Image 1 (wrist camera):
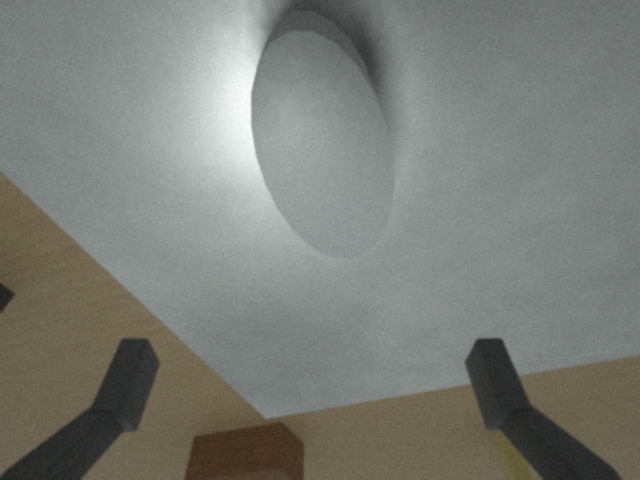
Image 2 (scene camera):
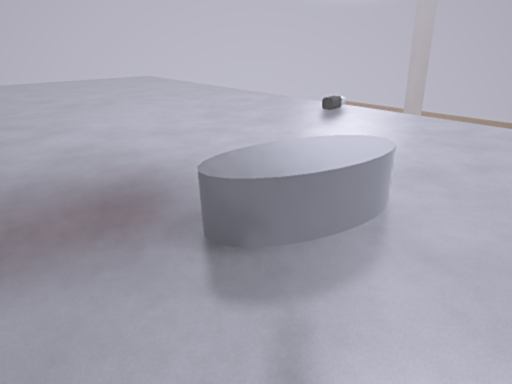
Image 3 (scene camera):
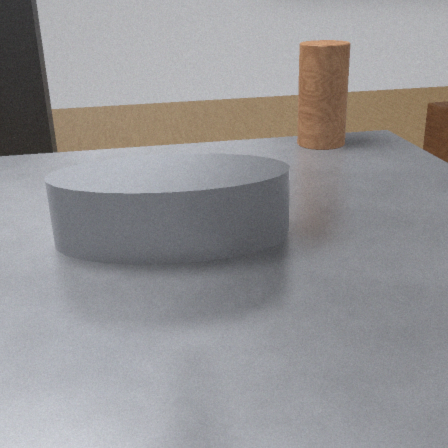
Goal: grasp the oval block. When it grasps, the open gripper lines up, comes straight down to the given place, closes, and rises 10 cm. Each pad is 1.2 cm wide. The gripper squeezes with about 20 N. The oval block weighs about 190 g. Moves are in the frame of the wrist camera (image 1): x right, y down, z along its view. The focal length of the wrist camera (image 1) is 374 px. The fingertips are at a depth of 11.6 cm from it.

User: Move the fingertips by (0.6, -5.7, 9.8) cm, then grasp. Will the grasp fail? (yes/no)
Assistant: no

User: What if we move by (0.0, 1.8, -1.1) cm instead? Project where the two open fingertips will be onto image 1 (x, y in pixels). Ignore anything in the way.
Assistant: (138, 428) and (484, 426)

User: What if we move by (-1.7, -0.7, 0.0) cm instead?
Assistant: (100, 328) and (415, 328)

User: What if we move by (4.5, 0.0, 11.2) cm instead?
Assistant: (310, 296) and (469, 296)

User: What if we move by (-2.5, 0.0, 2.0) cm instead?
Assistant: (109, 334) and (377, 334)

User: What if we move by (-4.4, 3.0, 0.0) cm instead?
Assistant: (12, 448) and (328, 446)

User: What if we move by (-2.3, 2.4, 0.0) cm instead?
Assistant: (80, 430) and (395, 429)
